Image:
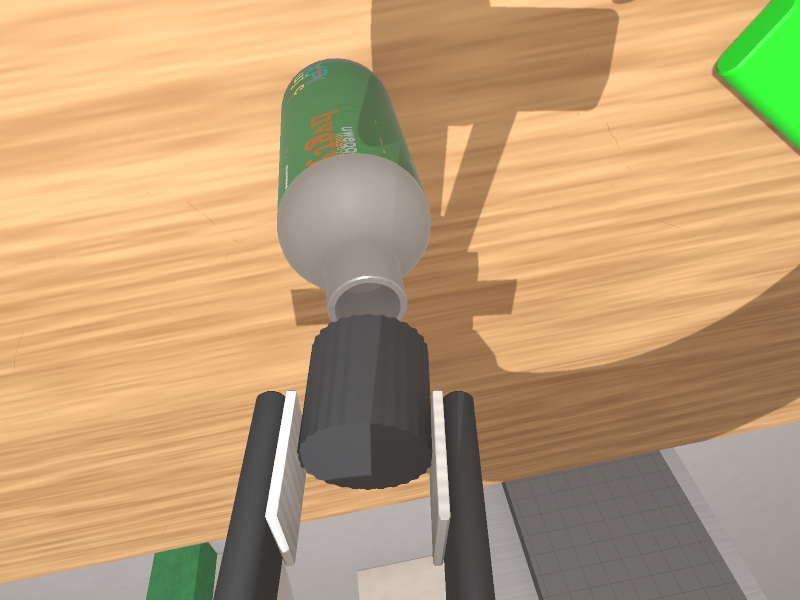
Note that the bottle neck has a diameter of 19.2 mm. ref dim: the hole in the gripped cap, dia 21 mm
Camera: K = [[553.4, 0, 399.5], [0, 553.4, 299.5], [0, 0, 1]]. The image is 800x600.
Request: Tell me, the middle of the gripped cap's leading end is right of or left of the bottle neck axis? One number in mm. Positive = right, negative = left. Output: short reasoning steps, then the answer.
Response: Leading end at (370, 353), bottle neck at (368, 308)
Gap along the axis ≈ 13.4 mm
Pushed straight on, it lands at (364, 313)
Its miss has a component of 4.3 px left
Scale that way ≈ 4.2 px/mm
Offset = 4.3 / 4.2 = 1.0 mm
=> -1.0

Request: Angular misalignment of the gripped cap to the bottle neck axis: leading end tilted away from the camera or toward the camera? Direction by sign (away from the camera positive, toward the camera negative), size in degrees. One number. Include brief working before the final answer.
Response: If it were straight, the gripped cap would be seen about 46° from end-on
It's seen about 51° from end-on
Its tail end leans 51 - 46 = 5° away from the camera, so its leading end points toward the camera
=> -5

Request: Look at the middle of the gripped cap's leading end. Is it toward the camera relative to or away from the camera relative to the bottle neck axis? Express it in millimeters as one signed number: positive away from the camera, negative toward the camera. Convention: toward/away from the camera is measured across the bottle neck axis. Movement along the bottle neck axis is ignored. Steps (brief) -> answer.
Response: Leading end at (370, 353), bottle neck at (368, 308)
Gap along the axis ≈ 13.4 mm
Pushed straight on, it lands at (364, 313)
Its miss has a component of 3.8 px away from the camera
Scale that way ≈ 3.14 px/mm
Offset = 3.8 / 3.14 = 1.2 mm
=> 1.2

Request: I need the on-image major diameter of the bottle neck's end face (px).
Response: 81 px

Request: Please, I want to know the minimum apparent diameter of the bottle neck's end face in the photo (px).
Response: 60 px

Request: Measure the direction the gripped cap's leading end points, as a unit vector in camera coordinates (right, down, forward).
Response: [0.00, -0.72, 0.70]

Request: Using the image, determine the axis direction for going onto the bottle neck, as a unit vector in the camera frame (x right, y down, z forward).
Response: [-0.15, -0.64, 0.75]
